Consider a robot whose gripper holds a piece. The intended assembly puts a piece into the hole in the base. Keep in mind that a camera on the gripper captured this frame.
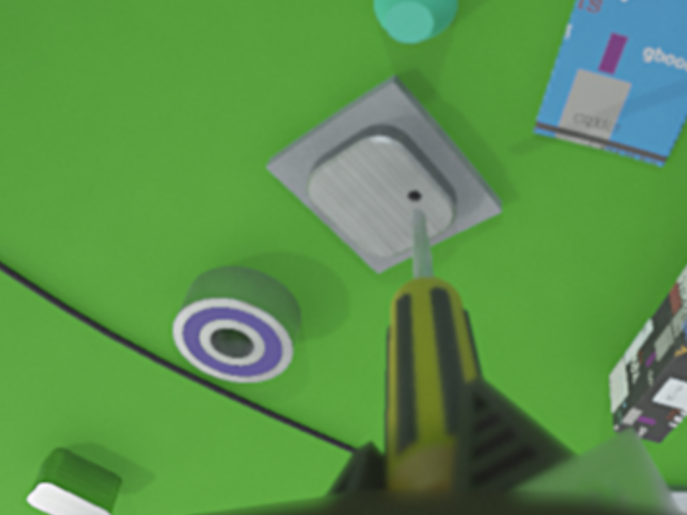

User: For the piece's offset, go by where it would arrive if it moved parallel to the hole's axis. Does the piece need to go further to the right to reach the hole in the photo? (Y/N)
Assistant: N
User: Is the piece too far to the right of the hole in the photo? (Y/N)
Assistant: Y
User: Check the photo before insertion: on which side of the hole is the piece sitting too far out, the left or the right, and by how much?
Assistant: The right, 1.7 mm
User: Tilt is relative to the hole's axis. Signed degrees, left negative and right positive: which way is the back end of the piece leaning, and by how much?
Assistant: +4°
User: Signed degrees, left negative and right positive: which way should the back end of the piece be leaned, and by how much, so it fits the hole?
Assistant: -4°
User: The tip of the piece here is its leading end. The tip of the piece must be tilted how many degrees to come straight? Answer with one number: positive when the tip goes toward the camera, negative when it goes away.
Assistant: +24°
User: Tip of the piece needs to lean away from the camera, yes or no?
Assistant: No
